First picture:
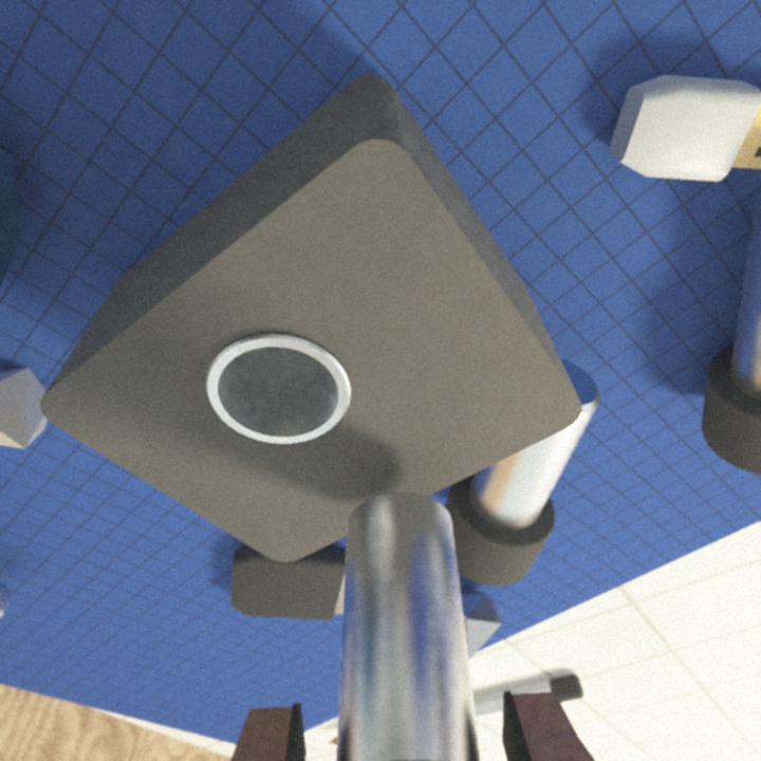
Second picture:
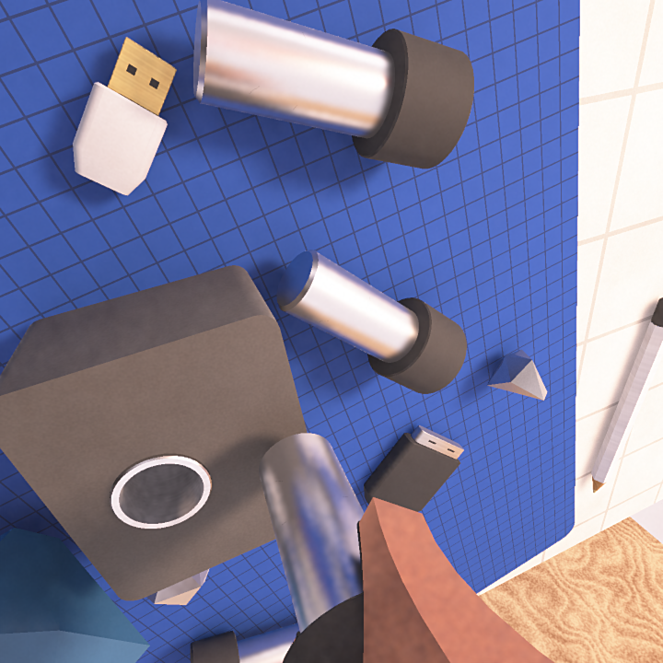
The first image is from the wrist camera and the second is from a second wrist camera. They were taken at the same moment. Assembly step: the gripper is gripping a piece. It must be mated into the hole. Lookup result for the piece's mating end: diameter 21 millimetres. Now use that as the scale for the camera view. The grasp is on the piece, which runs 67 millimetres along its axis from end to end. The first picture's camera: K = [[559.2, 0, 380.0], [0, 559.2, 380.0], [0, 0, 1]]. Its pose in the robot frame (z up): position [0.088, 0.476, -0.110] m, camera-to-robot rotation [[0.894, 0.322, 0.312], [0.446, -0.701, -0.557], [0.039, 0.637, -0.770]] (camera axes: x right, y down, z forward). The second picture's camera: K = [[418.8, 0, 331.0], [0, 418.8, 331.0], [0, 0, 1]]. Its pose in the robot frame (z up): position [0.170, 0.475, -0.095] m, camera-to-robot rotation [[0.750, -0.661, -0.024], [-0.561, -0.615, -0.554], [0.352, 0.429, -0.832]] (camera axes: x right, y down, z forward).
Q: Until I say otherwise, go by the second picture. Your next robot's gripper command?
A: Shift the piece 35.7 mm to the left and 5.1 mm further from the camera. Then push it straight in.
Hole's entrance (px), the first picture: (278, 394)
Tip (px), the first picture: (399, 521)
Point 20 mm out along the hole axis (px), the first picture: (265, 481)
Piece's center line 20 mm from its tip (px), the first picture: (402, 616)
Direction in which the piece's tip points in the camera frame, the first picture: [0.00, -0.64, 0.77]
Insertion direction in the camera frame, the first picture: [-0.04, -0.64, 0.77]
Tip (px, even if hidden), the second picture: (295, 460)
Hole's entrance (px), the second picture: (162, 494)
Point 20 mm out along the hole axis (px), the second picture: (164, 560)
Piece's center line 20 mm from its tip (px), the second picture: (318, 520)
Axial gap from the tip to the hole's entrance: 6.9 mm
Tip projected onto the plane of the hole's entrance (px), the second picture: (289, 444)
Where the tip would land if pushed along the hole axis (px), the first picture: (397, 494)
